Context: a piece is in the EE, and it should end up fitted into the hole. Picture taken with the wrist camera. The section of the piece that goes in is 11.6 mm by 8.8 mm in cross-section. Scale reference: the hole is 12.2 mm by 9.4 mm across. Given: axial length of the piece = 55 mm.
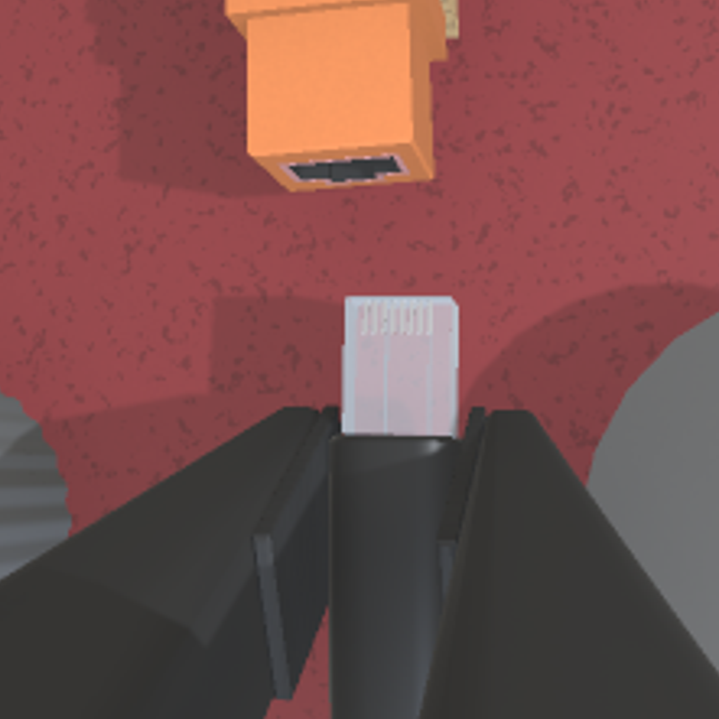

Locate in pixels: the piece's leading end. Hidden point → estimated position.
(403, 300)
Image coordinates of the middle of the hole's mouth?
(345, 168)
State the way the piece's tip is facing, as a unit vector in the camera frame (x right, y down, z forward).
[0.00, -0.98, 0.18]
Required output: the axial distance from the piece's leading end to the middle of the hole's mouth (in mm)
16 mm
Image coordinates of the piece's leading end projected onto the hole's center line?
(350, 306)
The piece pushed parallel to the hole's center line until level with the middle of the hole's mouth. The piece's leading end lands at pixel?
(396, 160)
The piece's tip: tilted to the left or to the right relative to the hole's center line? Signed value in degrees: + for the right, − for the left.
+4
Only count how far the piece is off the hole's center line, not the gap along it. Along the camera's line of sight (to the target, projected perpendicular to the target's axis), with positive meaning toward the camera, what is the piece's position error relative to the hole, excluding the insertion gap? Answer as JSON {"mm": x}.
{"mm": 3}
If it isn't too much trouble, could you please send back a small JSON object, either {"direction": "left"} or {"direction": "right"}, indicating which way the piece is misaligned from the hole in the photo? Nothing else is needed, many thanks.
{"direction": "right"}
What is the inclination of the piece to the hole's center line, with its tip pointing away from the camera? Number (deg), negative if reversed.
0
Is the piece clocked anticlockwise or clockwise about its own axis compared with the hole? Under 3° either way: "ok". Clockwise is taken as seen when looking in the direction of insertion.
ok
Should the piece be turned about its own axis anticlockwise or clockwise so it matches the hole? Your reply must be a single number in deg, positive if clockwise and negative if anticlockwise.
0
